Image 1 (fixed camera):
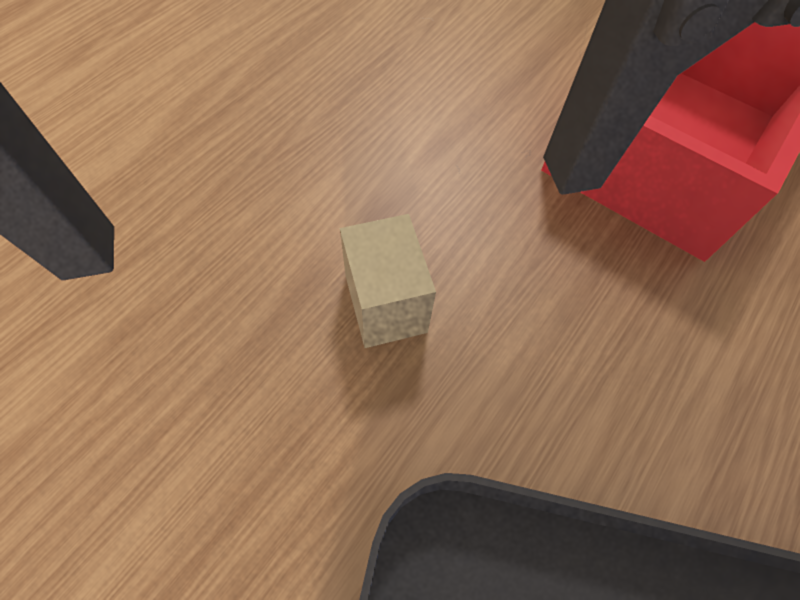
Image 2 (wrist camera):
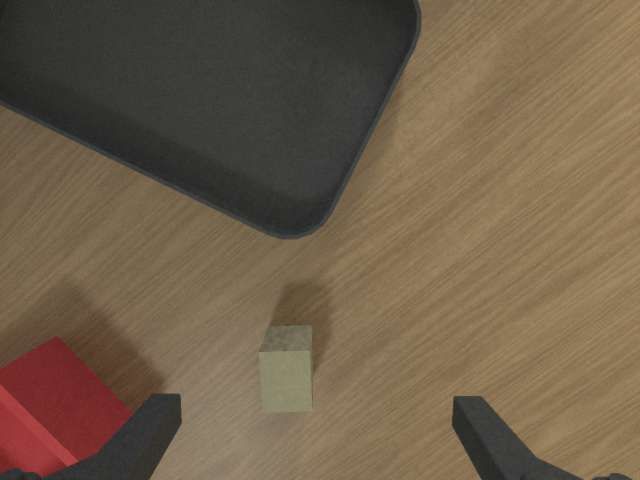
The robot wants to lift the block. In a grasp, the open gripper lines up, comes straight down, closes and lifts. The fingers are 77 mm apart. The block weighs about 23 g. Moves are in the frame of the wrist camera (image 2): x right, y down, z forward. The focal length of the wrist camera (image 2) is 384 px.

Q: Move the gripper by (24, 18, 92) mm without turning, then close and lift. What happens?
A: A finger hits the block on the way in.
